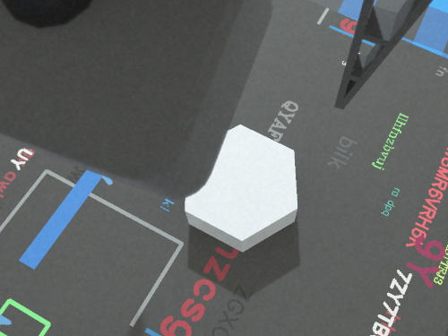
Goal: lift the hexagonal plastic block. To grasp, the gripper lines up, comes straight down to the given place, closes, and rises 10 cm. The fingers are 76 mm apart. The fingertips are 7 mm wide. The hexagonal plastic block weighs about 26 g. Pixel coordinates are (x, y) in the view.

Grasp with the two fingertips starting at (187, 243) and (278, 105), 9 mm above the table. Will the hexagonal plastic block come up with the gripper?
Yes.
